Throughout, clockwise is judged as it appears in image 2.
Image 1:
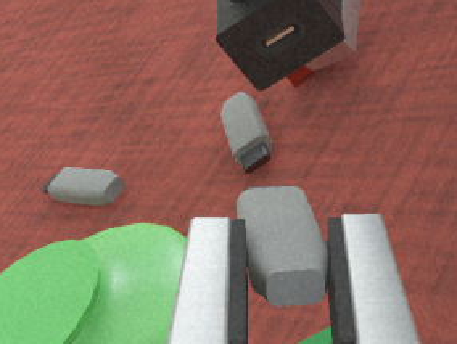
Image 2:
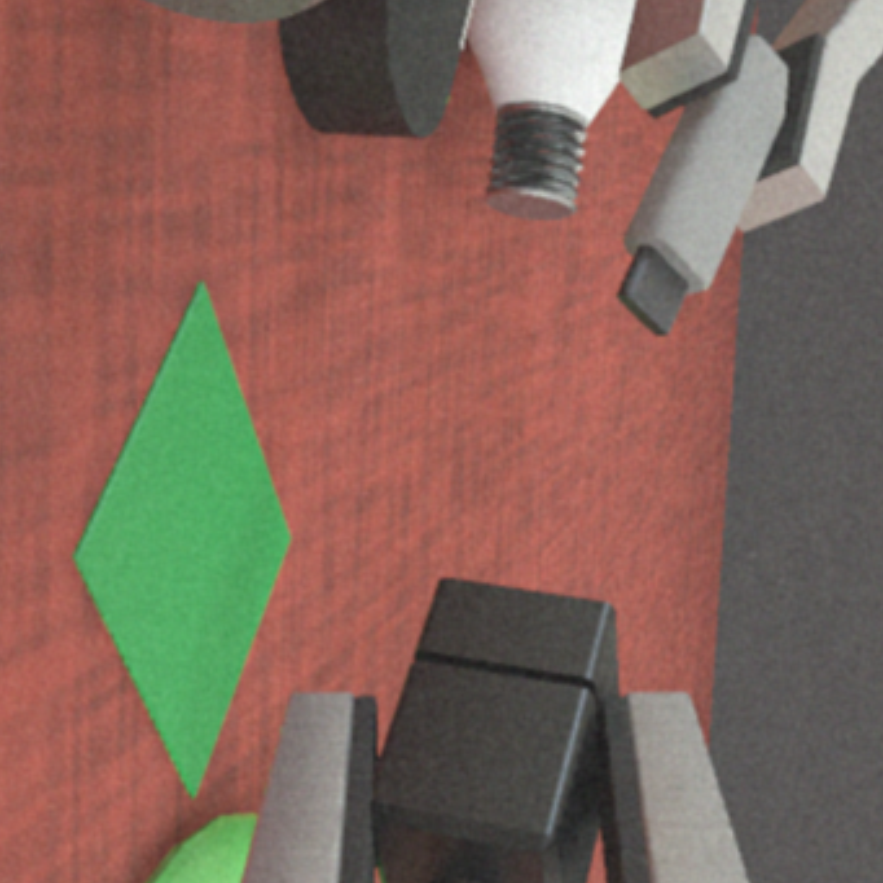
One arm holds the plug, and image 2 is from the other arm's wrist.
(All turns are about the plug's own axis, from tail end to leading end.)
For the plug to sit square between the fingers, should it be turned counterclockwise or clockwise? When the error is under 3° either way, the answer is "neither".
neither
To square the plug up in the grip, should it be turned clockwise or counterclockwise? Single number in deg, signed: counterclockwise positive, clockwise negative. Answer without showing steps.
+0.7
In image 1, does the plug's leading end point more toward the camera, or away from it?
away
